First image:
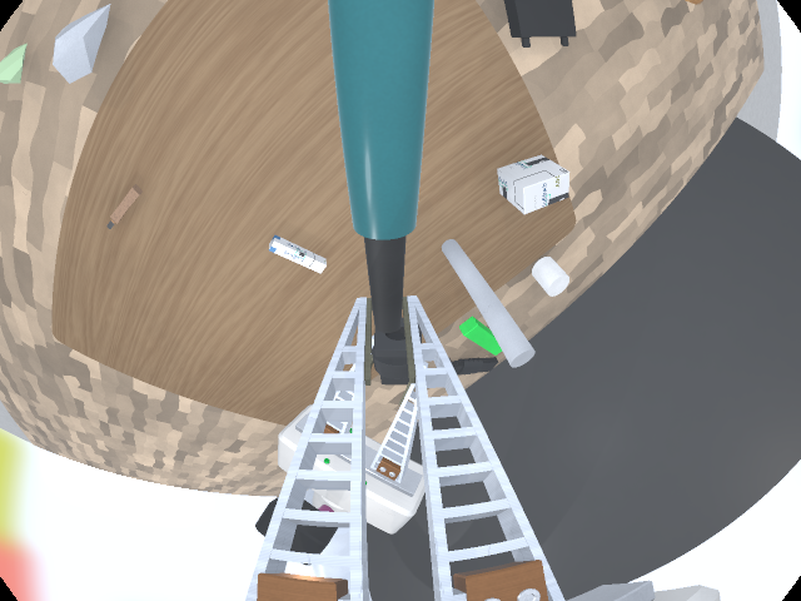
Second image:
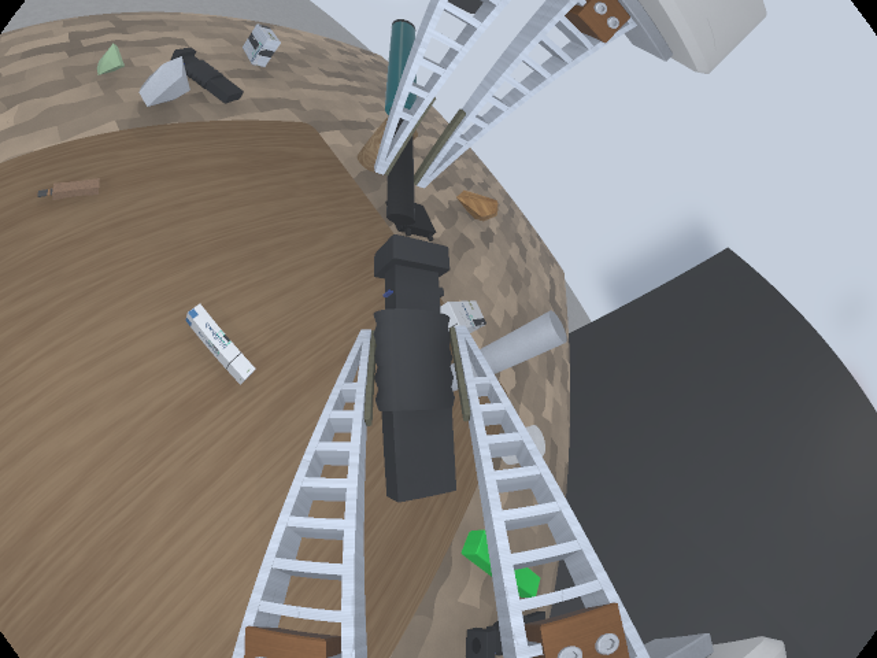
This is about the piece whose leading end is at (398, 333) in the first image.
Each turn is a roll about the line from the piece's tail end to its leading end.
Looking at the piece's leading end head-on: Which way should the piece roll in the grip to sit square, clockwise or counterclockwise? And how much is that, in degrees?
Clockwise, 29 deg
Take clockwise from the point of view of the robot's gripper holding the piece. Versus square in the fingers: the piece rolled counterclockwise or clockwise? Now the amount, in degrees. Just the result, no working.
Clockwise, 29 deg
